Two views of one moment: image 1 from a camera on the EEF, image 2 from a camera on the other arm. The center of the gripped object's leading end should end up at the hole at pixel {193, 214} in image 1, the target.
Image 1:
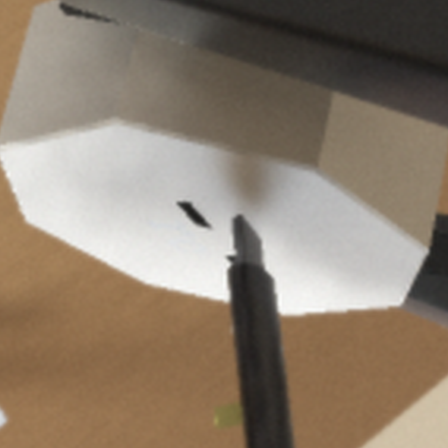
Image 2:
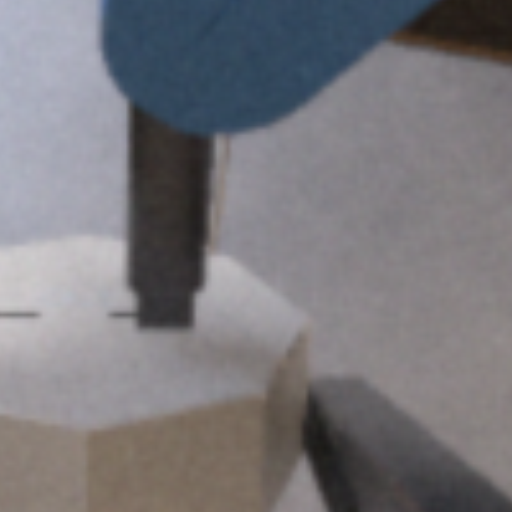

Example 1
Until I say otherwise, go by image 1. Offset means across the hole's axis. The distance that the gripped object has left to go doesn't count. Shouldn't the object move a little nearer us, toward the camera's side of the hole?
No

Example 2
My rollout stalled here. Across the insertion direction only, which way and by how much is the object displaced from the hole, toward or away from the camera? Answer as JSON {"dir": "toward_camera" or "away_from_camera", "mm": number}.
{"dir": "toward_camera", "mm": 5.4}

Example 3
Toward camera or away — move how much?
5.4 mm away from the camera.

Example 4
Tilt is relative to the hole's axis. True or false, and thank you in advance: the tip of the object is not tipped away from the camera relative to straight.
False

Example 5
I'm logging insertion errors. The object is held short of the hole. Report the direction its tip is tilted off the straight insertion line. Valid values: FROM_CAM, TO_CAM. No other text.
FROM_CAM

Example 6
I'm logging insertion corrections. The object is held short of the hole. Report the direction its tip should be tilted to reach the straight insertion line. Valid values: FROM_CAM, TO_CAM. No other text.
TO_CAM

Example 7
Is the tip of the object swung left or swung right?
It's swung left.

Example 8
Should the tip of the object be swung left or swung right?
It should be swung right.

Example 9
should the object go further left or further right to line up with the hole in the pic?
further left

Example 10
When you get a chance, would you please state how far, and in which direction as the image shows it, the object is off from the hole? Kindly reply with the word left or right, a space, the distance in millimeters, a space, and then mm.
right 5.3 mm

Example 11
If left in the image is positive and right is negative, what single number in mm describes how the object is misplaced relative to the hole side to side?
-5.3 mm
